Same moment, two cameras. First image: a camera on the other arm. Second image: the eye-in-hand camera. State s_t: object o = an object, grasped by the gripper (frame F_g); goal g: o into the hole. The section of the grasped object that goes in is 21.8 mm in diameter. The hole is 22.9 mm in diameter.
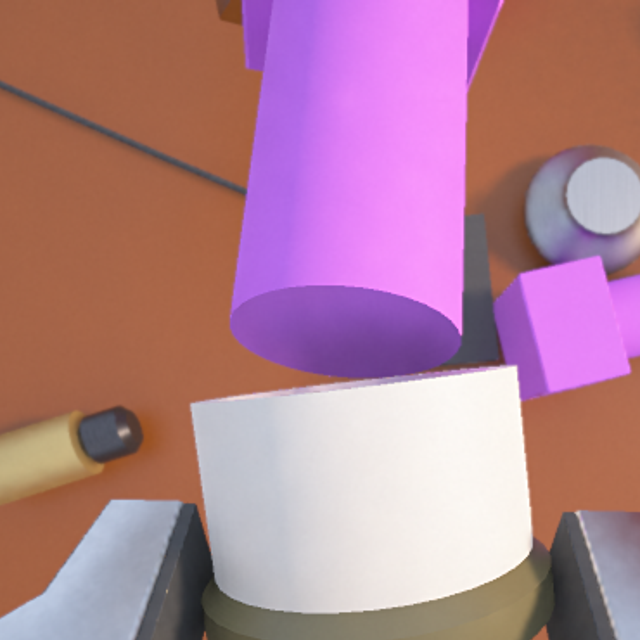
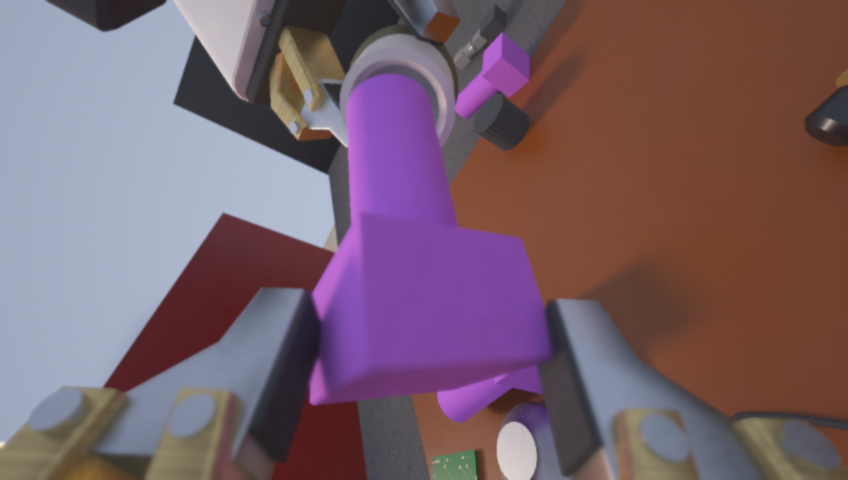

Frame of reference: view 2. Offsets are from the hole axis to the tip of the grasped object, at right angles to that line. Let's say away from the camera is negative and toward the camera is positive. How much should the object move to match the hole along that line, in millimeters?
-1 mm
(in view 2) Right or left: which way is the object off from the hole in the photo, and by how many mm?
Left, 2 mm
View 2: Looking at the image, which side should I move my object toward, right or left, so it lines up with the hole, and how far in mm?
Right, 2 mm
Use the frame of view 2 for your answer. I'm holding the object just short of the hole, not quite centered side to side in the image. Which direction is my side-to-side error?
Leftward.
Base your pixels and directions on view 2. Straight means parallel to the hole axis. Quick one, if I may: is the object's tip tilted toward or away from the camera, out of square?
Toward
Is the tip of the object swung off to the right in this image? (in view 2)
No.
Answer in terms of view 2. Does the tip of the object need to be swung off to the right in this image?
Yes.
